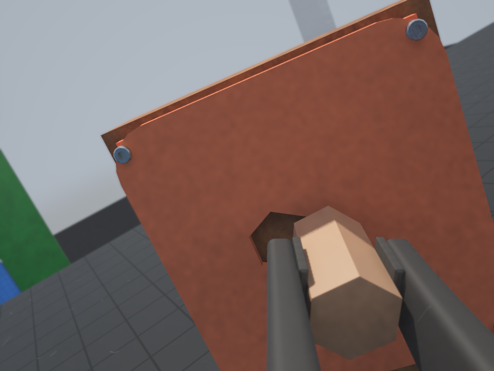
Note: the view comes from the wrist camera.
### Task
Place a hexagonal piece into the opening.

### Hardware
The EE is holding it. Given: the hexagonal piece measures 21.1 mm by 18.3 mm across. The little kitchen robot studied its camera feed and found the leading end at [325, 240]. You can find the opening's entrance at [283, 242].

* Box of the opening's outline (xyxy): [250, 212, 317, 270]
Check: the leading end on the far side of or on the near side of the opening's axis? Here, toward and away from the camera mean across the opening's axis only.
Near side
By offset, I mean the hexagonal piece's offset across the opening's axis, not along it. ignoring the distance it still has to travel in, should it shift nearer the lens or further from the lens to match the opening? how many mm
further from the lens, 3.1 mm
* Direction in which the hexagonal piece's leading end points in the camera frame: [0.00, -0.37, 0.93]
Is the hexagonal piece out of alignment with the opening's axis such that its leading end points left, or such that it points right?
Left
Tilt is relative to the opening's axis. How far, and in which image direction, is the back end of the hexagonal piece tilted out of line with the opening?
4° to the right
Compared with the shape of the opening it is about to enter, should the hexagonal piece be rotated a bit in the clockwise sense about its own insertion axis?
No
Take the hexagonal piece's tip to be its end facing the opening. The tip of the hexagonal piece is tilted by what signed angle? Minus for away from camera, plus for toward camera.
+3°
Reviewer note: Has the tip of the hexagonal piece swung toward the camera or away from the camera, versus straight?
The tip has swung 3° toward the camera.
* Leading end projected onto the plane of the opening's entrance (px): [323, 228]
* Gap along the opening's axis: 7.6 mm
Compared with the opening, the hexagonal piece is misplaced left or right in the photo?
Right
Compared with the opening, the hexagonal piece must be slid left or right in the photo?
Left
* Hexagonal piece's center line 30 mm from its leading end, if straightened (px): [339, 302]
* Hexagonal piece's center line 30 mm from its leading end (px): [350, 307]
